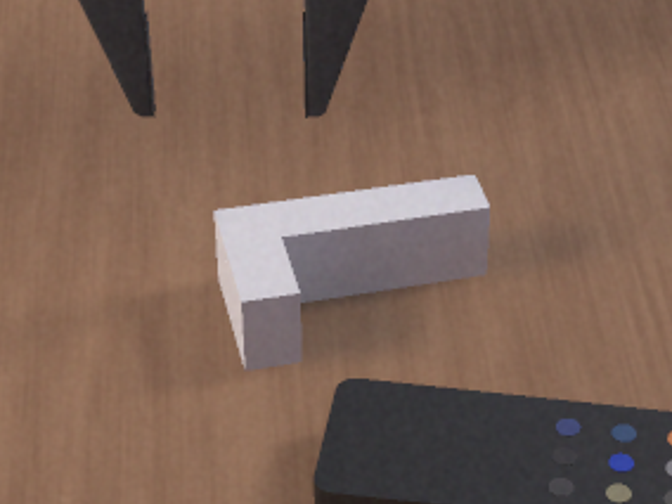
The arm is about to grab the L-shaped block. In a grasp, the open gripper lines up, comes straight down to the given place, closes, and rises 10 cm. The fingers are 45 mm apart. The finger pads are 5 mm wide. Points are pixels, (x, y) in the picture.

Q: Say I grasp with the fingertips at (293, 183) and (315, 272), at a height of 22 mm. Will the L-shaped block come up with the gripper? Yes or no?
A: Yes
